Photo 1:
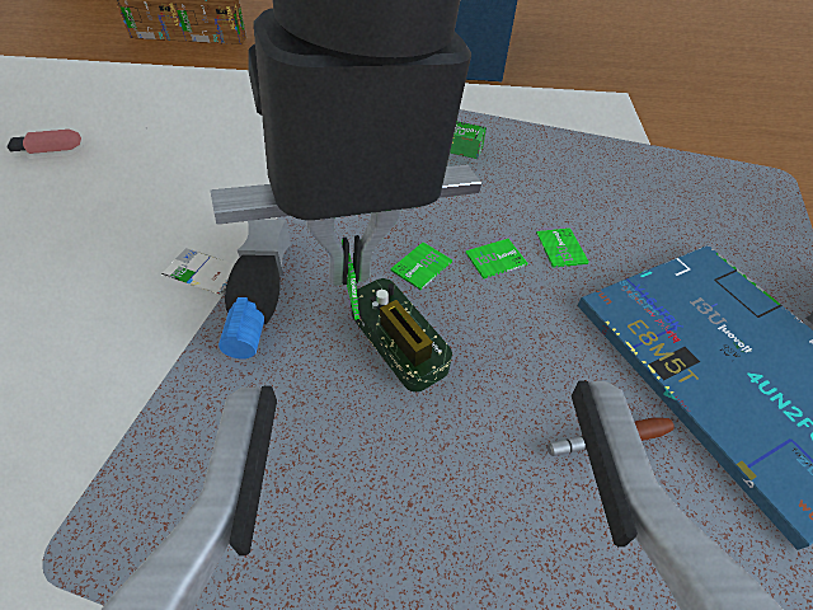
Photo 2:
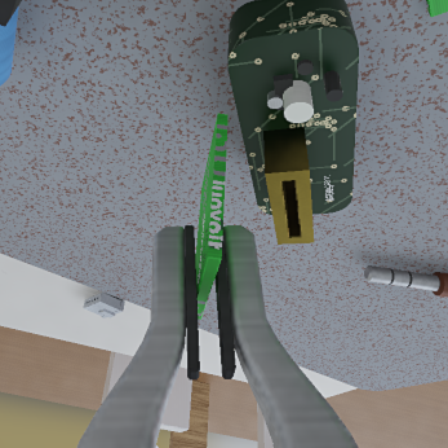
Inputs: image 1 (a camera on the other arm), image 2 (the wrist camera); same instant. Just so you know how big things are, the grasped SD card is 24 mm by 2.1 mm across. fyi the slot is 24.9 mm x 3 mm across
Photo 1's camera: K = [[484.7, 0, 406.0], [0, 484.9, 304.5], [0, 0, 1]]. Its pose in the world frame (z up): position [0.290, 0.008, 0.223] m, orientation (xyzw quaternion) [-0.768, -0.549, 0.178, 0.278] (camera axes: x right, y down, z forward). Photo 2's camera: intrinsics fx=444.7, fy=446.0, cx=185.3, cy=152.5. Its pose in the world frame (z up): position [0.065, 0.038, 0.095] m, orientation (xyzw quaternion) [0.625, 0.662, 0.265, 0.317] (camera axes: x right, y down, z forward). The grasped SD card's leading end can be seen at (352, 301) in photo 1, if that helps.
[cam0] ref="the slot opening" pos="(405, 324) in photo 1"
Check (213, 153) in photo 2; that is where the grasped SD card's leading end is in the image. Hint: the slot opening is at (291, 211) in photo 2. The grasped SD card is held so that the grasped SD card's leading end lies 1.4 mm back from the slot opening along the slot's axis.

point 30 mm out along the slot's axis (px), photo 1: (407, 285)
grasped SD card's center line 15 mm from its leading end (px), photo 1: (350, 281)
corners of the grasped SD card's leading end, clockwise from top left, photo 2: (217, 112), (228, 114), (210, 187), (201, 186)
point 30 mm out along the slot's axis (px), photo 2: (301, 331)
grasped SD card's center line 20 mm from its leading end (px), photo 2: (208, 232)
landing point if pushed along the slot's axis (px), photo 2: (214, 148)
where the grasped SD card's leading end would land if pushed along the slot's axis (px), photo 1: (352, 302)
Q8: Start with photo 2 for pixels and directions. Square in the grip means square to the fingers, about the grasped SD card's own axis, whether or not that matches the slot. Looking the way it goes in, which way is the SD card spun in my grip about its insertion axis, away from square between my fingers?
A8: Clockwise
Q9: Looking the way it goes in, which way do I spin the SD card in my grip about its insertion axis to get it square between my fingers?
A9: Counterclockwise
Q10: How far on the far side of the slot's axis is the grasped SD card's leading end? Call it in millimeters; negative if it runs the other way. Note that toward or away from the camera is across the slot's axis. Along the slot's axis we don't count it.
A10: -24.2
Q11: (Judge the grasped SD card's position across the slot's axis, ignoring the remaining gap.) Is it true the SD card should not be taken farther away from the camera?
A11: No
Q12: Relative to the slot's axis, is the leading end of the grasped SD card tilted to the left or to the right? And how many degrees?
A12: 0°
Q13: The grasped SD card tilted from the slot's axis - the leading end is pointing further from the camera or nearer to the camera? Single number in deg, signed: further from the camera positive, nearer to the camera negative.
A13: +1
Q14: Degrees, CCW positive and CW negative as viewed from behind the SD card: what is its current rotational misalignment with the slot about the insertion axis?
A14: -20°
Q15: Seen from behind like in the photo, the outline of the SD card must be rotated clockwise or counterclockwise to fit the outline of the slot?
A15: counterclockwise
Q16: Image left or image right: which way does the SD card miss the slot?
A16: Image left
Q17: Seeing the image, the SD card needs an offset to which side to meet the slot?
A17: The right
